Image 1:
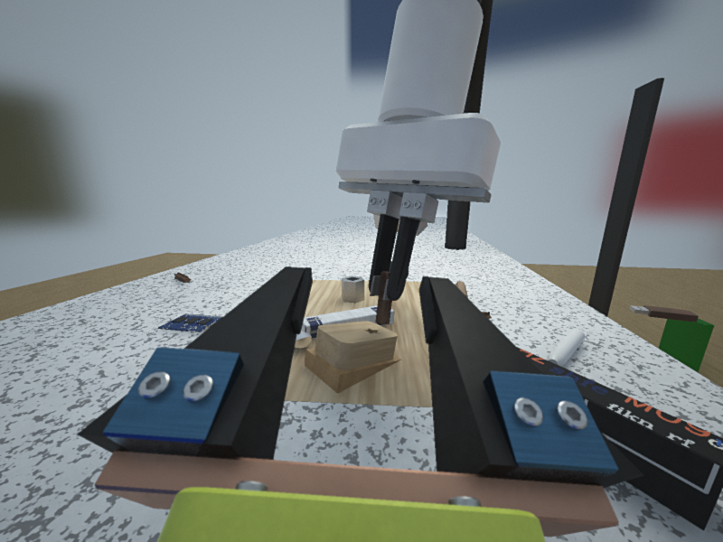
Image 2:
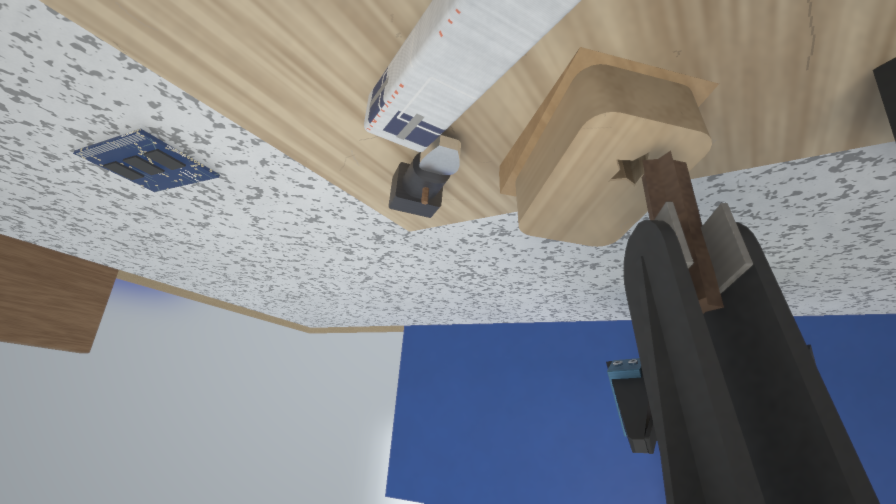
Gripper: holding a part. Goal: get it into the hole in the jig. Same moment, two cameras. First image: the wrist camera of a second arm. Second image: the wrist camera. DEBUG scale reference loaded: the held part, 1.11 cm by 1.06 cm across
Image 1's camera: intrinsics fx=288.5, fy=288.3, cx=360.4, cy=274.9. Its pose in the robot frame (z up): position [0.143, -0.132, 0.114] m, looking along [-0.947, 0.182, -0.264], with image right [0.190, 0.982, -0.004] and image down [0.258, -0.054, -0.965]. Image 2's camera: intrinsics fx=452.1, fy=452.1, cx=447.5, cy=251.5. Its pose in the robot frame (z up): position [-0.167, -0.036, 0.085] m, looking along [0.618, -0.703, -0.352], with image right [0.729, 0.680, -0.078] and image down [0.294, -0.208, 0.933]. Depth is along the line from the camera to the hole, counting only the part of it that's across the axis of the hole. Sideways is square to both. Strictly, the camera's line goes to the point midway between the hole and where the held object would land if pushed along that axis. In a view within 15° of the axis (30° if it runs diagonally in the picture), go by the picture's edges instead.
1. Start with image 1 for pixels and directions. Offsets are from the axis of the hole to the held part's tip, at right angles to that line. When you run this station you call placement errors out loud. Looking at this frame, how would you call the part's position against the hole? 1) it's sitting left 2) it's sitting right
2
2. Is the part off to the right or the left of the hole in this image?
The right
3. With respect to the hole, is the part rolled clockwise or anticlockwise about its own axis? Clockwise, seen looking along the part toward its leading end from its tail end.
anticlockwise
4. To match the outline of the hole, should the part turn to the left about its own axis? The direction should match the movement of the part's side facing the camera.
yes
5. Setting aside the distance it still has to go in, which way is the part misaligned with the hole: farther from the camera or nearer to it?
Farther
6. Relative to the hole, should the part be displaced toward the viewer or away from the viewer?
Toward the viewer
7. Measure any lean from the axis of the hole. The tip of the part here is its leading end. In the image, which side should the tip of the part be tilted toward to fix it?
Left
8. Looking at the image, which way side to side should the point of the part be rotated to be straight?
Left
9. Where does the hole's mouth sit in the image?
(372, 331)
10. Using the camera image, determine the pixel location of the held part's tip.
(382, 322)
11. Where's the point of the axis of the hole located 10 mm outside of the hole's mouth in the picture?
(374, 318)
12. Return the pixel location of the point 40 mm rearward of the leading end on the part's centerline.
(387, 272)
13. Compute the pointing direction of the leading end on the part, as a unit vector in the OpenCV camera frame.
[-0.10, 0.99, 0.13]
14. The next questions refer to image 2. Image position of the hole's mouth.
(634, 170)
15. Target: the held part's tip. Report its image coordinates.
(661, 166)
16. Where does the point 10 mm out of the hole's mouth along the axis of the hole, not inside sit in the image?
(641, 197)
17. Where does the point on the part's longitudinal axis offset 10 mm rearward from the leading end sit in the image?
(668, 196)
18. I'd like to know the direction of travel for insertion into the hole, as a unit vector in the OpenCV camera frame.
[0.03, -0.84, 0.54]
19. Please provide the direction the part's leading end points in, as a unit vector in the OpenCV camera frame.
[0.07, -0.86, 0.51]
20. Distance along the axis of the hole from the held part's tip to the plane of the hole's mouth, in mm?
6 mm
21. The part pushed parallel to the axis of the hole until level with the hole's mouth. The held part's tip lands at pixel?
(656, 148)
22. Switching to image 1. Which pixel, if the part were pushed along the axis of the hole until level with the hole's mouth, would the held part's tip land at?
(380, 330)
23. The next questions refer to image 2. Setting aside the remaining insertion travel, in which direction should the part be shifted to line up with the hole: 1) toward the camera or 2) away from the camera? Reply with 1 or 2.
2
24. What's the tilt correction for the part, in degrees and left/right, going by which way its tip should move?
3° left
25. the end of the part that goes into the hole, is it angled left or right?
right
